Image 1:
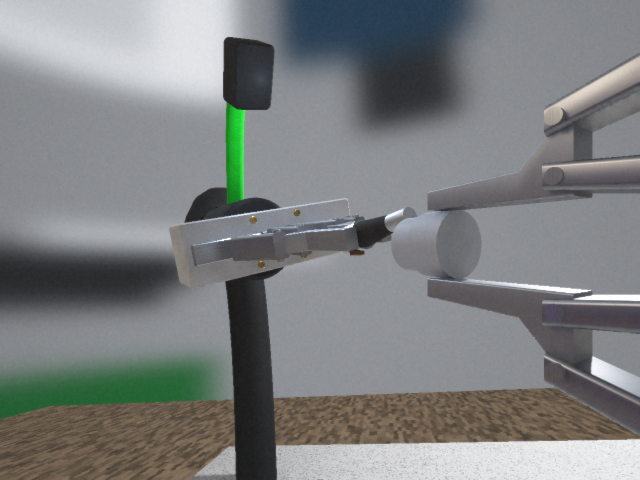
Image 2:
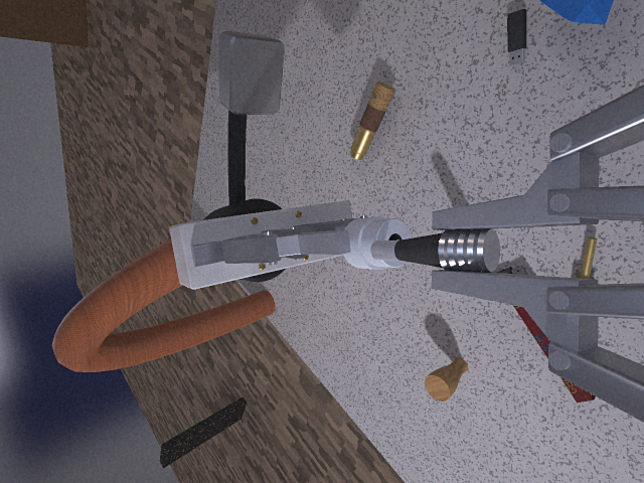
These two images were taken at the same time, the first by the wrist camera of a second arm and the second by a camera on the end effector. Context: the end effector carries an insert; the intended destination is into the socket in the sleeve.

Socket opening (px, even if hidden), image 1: (410, 244)
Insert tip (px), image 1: (410, 215)
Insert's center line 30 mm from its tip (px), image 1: (367, 233)
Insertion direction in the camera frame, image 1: [0.52, 0.00, -0.85]
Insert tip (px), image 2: (376, 250)
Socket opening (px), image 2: (395, 243)
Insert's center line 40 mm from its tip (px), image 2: (470, 250)
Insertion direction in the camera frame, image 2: [-0.52, 0.00, 0.85]
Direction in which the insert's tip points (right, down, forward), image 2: [-0.69, 0.01, 0.72]
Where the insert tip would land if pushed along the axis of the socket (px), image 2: (375, 250)
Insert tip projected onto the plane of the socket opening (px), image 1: (411, 215)

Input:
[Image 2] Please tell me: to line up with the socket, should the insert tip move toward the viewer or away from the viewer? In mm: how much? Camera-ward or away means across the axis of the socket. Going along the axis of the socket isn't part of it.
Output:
Away, 11.4 mm

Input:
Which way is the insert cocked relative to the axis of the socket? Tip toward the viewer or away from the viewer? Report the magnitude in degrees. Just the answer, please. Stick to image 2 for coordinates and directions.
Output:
Toward, 12°
